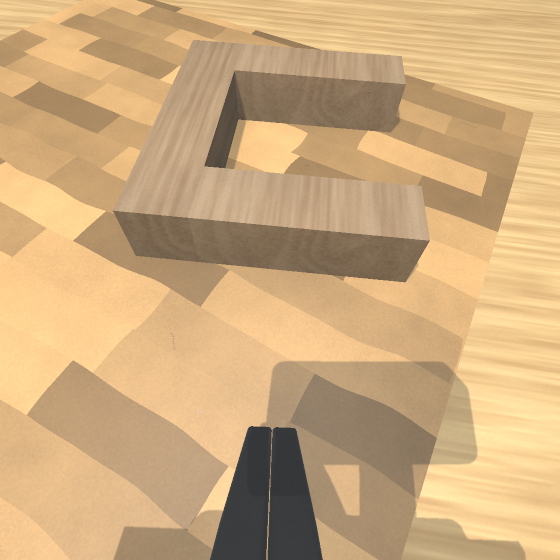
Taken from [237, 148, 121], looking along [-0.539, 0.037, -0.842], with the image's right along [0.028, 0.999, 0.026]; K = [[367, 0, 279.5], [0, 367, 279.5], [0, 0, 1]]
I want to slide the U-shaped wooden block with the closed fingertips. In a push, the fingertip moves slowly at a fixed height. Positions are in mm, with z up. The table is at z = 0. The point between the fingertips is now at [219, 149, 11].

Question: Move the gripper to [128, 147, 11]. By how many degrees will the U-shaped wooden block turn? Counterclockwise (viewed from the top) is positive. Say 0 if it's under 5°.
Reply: 0
